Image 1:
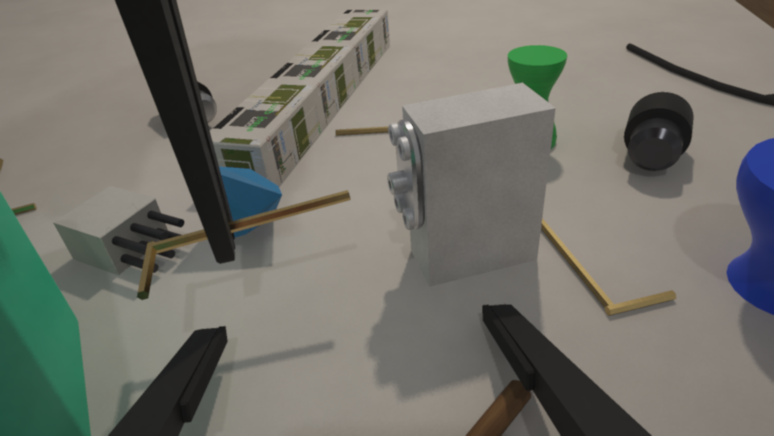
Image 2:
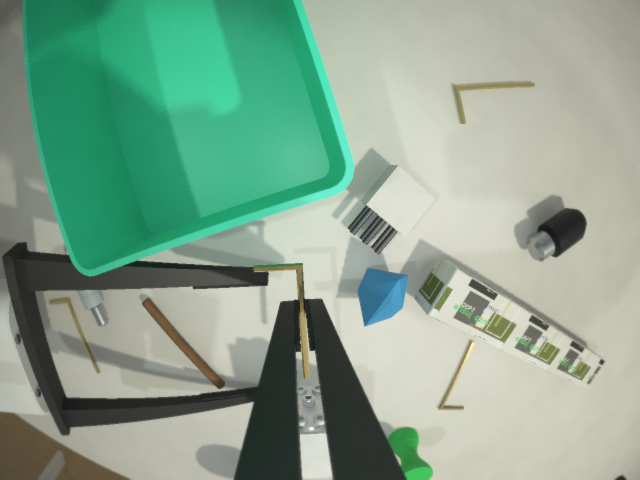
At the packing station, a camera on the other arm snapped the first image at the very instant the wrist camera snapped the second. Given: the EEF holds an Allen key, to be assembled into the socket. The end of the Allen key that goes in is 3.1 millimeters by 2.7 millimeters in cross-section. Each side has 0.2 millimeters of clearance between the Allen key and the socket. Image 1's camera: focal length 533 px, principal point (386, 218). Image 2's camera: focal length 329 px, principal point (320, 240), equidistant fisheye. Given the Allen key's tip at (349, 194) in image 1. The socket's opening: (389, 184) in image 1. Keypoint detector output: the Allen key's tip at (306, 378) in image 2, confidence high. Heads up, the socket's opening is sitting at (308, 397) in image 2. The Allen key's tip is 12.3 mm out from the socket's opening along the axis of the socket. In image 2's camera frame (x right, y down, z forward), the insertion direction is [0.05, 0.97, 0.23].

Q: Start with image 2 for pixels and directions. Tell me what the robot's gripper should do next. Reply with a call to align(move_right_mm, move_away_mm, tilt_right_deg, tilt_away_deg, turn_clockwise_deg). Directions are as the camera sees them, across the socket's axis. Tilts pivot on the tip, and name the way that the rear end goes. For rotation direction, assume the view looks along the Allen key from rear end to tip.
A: align(0.0, -0.5, -1, -4, 2)
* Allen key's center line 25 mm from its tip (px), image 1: (264, 218)
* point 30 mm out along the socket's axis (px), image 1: (288, 206)
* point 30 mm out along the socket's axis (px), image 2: (304, 348)
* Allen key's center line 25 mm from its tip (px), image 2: (303, 333)
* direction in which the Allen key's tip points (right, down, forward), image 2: [0.04, 0.99, 0.16]
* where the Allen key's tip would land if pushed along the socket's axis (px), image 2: (308, 396)
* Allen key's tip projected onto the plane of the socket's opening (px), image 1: (390, 186)
